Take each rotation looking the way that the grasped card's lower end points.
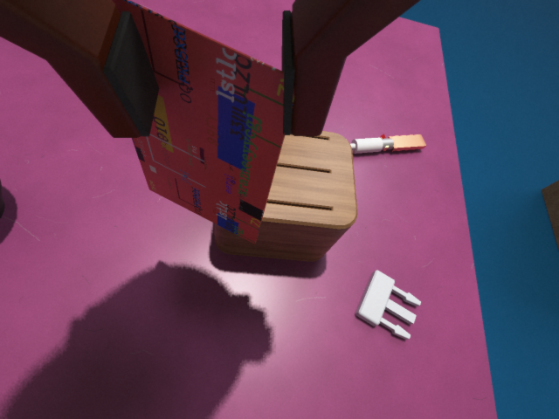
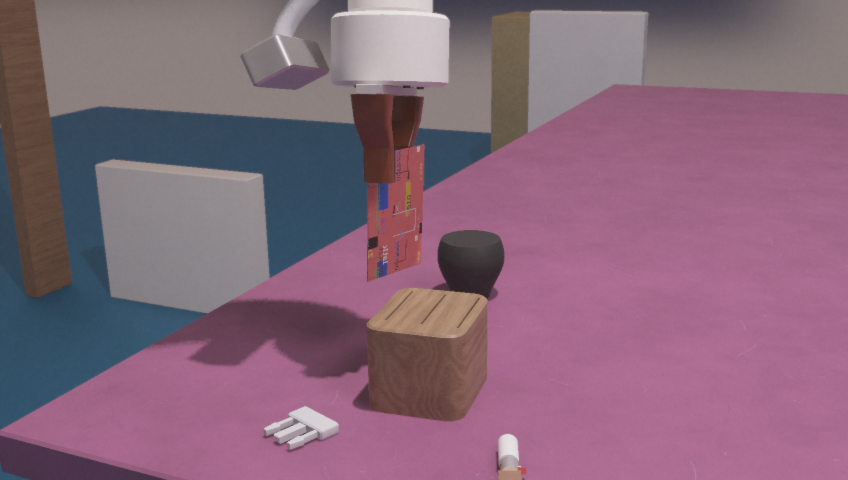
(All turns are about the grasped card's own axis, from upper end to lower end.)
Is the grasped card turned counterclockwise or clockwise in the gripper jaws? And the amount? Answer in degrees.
Clockwise, 26.4°
